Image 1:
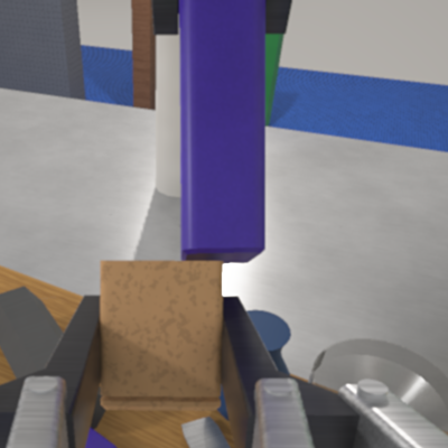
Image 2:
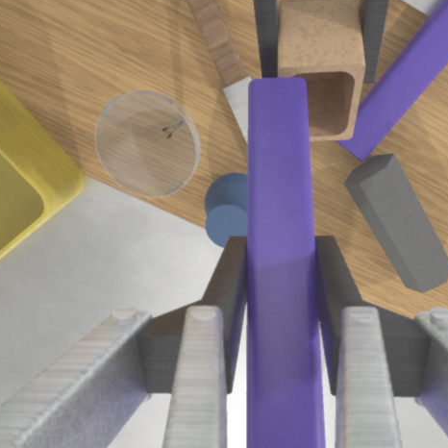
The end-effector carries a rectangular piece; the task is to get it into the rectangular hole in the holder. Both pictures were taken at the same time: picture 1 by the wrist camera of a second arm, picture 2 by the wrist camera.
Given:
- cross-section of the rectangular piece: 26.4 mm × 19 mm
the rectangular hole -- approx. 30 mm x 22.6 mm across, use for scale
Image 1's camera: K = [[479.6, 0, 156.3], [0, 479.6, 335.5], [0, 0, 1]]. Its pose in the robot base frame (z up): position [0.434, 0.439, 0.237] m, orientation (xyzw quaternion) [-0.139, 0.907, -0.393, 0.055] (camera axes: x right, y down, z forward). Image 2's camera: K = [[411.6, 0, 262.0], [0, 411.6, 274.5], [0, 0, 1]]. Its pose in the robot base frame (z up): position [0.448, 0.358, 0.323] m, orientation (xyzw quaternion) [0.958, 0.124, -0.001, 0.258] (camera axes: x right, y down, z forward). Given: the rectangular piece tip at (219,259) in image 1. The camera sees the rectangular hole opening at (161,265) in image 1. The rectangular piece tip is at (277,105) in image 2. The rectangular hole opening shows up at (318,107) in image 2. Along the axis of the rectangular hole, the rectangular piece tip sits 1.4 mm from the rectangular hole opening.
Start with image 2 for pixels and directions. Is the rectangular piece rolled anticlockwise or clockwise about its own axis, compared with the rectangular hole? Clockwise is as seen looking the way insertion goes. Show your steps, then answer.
Across its leading end, its midline runs from (253,106) to (301,104)
Matched to the rectangular hole, that would run from (253,106) to (301,103)
So it's rolled about 2° clockwise
So: Clockwise

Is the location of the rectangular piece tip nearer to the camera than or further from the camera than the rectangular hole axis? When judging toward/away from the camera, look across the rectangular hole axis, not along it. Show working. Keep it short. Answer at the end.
Image 2: leading end at (277,105), rectangular hole at (318,107)
Image 1: leading end at (219,259), rectangular hole at (161,265)
Let g be the gap along the axis, d the offset away from image 2's camera, and s the offset to the right in image 2
s ≈ -14.4 mm
In image 2 it looks -2.1 mm out along the axis: 0.72 g + 0.69 d + 0.04 s = -2.1
In image 1 it looks 1.6 mm out along the axis: 1.0 g - 0.06 d = 1.6
Solving: g = 1.4 mm, d = -3.6 mm
So: Nearer

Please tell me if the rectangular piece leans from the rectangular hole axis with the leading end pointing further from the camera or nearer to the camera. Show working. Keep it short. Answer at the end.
Leading end at (277,105)
50 mm back along its center line: (280,236)
If it were straight, that would be at (277,233)
The difference has a component of 3.1 px further from the camera
At about 1.54 px/mm, that's 3.1 / 1.54 = 2.0 mm
Its tail end leans asin(2.0 / 50) = 2° that way, so its leading end points nearer to the camera
So: Nearer

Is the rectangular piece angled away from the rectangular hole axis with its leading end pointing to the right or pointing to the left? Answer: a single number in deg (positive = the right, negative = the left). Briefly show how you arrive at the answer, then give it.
Leading end at (277,105)
50 mm back along its center line: (280,236)
If it were straight, that would be at (277,233)
The difference has a component of 2.6 px to the right
At about 3.29 px/mm, that's 2.6 / 3.29 = 0.8 mm
Its tail end leans asin(0.8 / 50) = 1° that way, so its leading end points to the left
So: -1

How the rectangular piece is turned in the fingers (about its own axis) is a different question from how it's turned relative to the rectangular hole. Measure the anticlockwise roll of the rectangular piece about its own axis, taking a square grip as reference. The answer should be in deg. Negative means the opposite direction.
0
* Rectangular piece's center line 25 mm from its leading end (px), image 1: (219,157)
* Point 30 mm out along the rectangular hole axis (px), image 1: (162,145)
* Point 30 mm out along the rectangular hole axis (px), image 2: (322,178)
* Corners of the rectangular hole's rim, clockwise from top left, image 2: (285,73), (357,70), (346,135), (287,137)
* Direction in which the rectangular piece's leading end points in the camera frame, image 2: [-0.01, -0.94, 0.34]
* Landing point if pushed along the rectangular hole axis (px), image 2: (277,102)
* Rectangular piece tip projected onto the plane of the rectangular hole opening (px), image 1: (219,265)
